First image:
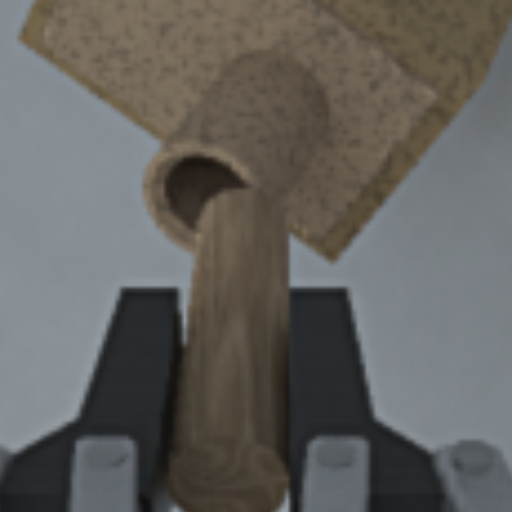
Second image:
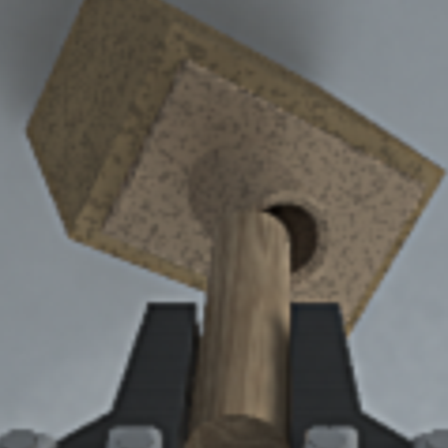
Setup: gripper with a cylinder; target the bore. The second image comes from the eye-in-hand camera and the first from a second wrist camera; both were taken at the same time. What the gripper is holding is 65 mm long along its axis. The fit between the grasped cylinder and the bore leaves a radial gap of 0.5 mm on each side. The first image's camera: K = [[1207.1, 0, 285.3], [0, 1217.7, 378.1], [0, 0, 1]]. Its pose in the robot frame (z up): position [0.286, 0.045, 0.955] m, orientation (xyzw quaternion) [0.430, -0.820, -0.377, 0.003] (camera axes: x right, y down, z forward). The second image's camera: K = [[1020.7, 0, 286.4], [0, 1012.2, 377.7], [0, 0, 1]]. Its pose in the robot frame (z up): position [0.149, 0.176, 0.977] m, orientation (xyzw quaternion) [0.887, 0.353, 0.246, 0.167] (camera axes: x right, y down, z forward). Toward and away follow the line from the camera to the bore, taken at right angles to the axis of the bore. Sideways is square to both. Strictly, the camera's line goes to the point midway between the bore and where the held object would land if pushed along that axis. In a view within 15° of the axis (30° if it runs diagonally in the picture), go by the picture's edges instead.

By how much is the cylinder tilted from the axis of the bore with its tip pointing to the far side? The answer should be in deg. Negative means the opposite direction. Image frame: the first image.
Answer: 14
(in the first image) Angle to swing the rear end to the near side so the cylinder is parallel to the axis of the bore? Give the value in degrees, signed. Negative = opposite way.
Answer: -14
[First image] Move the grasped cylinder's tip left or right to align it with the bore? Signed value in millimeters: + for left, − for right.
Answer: 7.8
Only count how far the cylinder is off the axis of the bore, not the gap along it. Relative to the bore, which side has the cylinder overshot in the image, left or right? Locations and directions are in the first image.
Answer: Right
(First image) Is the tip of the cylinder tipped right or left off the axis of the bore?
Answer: left
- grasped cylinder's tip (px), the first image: (243, 229)
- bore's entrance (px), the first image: (204, 203)
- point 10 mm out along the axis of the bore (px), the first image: (182, 235)
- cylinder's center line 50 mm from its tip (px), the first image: (232, 410)
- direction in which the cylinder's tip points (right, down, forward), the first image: [0.00, -0.58, 0.82]
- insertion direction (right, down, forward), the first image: [0.32, -0.62, 0.72]
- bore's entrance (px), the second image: (284, 243)
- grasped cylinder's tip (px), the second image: (250, 244)
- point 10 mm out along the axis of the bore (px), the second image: (300, 262)
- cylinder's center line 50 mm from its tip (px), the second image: (241, 394)
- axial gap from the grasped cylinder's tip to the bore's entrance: 2.7 mm
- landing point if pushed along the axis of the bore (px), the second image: (246, 239)
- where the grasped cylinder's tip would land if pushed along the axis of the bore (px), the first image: (248, 220)
